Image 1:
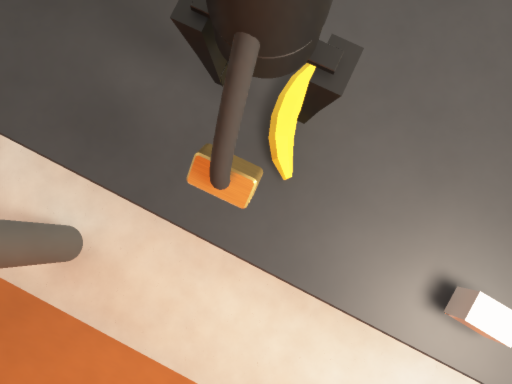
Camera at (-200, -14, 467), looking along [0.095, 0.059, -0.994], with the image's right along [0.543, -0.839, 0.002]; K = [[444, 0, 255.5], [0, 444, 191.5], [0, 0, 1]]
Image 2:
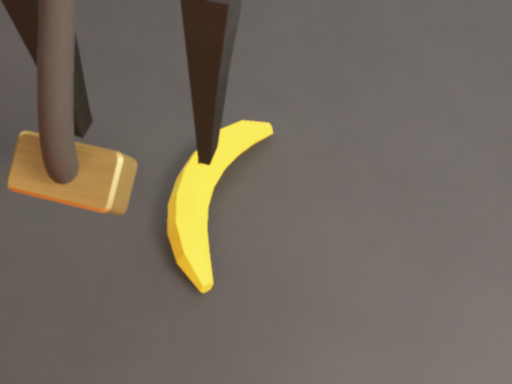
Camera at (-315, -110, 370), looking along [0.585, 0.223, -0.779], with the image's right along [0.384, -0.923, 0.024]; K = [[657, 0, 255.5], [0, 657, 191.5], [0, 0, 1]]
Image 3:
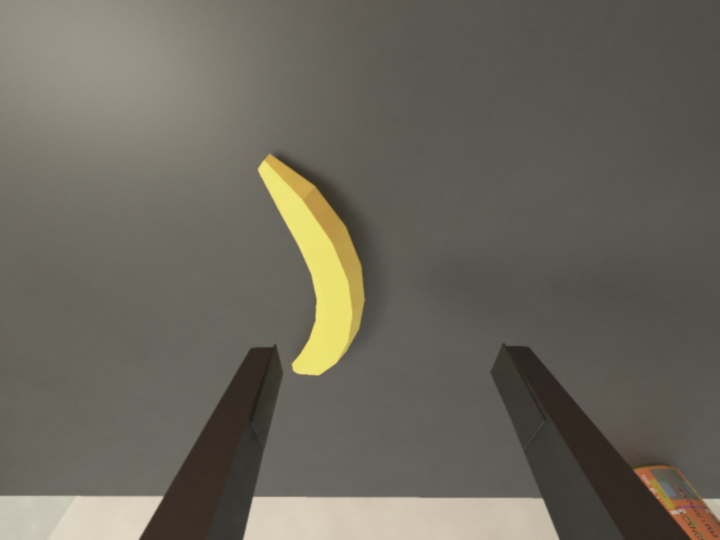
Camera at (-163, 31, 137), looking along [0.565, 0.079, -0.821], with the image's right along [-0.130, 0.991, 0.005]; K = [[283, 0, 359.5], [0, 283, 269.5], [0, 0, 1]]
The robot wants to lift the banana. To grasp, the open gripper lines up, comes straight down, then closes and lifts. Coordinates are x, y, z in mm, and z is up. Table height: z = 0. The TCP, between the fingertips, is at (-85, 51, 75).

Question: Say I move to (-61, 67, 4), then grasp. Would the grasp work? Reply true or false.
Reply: false

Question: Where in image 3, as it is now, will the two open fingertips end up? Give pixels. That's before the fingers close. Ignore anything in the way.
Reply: (334, 287) and (457, 287)

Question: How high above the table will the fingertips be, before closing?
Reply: 4 mm

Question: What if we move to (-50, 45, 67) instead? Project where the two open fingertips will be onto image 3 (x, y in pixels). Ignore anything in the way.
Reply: (271, 393) and (441, 392)

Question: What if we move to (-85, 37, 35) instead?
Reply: (267, 283) and (430, 283)

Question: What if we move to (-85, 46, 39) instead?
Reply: (286, 291) and (452, 290)

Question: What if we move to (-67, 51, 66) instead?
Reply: (286, 368) and (469, 367)
